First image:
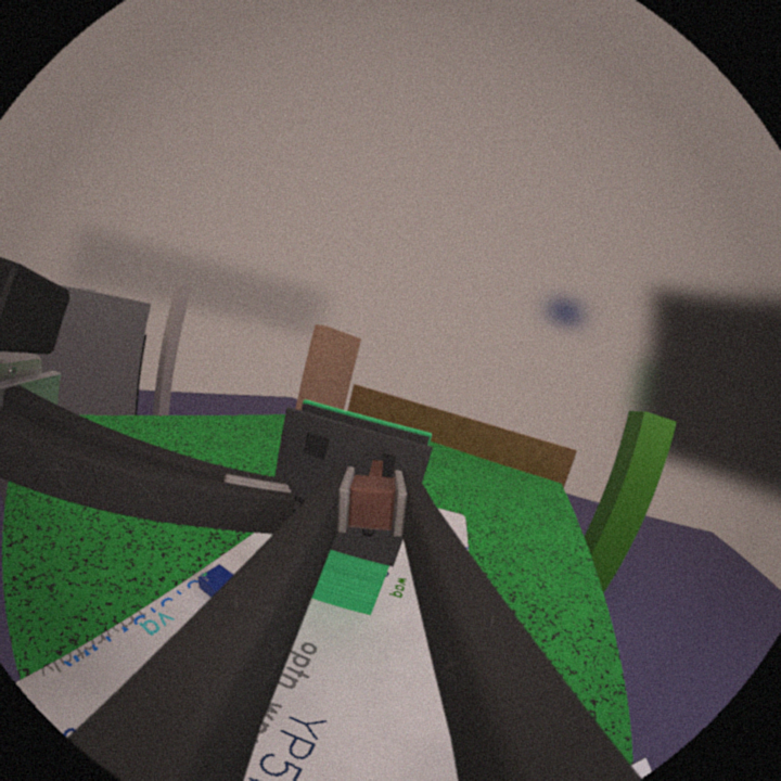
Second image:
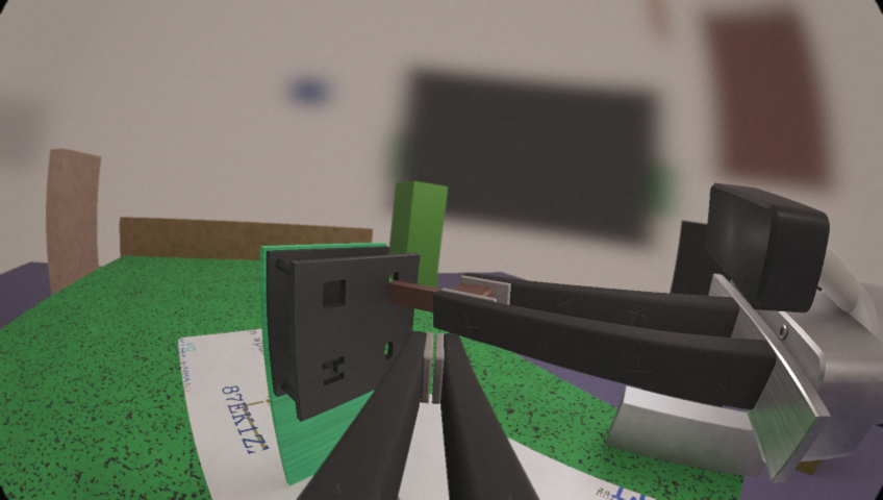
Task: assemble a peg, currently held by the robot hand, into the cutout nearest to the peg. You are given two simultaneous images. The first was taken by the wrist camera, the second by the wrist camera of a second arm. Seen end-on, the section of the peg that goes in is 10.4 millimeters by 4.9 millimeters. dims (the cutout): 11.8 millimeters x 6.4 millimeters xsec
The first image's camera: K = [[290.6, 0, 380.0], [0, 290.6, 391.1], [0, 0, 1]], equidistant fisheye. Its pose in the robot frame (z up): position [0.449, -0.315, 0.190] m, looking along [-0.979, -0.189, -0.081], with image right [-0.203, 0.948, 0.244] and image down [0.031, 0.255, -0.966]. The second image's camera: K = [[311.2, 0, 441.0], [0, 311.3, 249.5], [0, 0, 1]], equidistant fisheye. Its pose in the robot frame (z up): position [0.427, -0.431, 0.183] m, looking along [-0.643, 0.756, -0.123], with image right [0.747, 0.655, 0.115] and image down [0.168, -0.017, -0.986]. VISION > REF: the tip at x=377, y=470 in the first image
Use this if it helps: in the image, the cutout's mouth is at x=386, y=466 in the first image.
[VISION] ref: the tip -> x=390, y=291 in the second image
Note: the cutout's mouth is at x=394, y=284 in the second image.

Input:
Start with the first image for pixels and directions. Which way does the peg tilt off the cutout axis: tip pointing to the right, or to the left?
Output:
Left
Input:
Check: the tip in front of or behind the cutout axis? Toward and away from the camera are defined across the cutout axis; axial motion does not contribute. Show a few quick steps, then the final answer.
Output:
The first image: tip at x=377, y=470, cutout at x=386, y=466
The second image: tip at x=390, y=291, cutout at x=394, y=284
Let g be the gap along the axis, d the offset away from the first image's camera, and s the offset to the right in the first image
s ≈ -3.8 mm
In the first image it looks 3.0 mm out along the axis: 0.32 g + 0.95 d + 0.04 s = 3.0
In the second image it looks -0.5 mm out along the axis: 0.76 g + 0.2 d + 0.62 s = -0.5
Solving: g = 1.7 mm, d = 2.7 mm
So: Behind
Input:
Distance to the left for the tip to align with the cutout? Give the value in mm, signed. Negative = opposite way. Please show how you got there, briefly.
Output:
Tip at x=377, y=470, cutout at x=386, y=466
Gap along the axis ≈ 1.7 mm
Pushed straight in, it lands at x=377, y=469
Its miss has a component of 7.8 px to the left
Scale that way ≈ 2.02 px/mm
Offset = 7.8 / 2.02 = 3.9 mm
So: -3.9
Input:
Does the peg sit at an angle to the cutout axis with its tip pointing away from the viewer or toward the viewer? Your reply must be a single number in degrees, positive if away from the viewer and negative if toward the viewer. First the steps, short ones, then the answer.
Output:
Tip at x=377, y=470
50 mm back along its center line: x=371, y=508
If it were straight, that would be at x=360, y=518
The difference has a component of 11.6 px toward the viewer
At about 2.62 px/mm, that's 11.6 / 2.62 = 4.4 mm
Its tail end leans asin(4.4 / 50) = 5° that way, so its tip points away from the viewer
So: 5
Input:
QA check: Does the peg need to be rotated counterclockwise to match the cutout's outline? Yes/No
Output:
No
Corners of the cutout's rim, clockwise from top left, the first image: x=383, y=453, x=395, y=457, x=389, y=478, x=377, y=475
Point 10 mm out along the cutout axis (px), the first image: x=384, y=473
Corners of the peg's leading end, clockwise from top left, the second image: x=386, y=282, x=392, y=280, x=394, y=299, x=388, y=302
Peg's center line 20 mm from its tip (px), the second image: x=423, y=298
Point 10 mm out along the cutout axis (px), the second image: x=408, y=289
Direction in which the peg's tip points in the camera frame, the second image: [-0.85, -0.08, 0.52]
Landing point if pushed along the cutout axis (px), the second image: x=388, y=290
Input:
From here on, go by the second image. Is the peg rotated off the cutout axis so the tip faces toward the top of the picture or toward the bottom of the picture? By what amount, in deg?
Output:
Down, 6°
